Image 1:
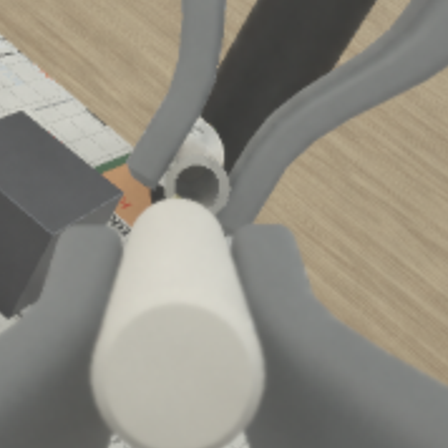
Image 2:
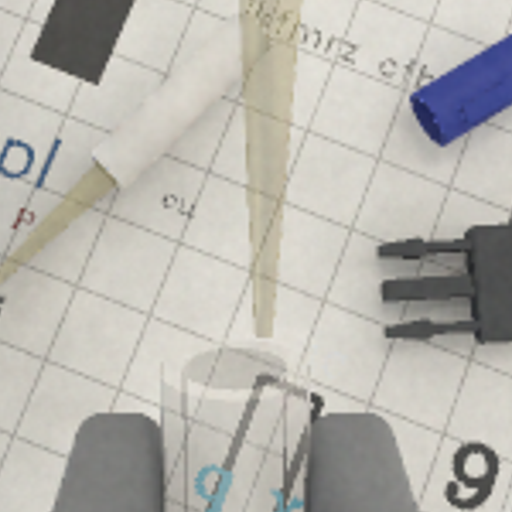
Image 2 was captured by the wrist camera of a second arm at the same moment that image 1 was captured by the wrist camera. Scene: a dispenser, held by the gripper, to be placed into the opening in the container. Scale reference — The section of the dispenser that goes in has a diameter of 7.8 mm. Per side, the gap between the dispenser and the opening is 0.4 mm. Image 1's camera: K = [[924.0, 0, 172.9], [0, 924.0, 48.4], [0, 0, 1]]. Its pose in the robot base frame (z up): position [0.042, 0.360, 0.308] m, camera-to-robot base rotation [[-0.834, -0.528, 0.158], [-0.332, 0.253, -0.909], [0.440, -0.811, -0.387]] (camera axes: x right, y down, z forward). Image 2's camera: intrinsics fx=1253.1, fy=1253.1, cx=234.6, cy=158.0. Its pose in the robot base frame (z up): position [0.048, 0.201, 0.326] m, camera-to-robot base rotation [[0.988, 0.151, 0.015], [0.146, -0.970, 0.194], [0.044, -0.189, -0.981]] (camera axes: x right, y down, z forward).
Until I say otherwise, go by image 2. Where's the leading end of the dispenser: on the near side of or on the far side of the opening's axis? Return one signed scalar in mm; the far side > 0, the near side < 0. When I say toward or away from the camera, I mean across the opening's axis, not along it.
3.7

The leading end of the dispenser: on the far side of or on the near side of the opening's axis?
far side

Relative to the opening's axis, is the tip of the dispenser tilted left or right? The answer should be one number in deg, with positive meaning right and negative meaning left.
-1

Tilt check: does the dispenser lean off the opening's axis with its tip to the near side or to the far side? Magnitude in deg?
0 degrees
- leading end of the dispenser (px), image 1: (176, 198)
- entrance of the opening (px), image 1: (196, 187)
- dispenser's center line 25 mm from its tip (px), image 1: (176, 217)
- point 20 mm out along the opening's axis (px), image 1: (201, 201)
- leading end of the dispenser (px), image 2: (263, 334)
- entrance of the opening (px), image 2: (235, 368)
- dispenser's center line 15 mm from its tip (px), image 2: (266, 165)
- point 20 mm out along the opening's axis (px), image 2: (235, 134)
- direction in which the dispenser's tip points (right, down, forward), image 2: [-0.01, 0.97, 0.23]
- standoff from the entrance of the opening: 1.5 mm
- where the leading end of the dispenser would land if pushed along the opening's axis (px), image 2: (263, 350)
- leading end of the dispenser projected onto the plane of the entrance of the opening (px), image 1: (176, 197)
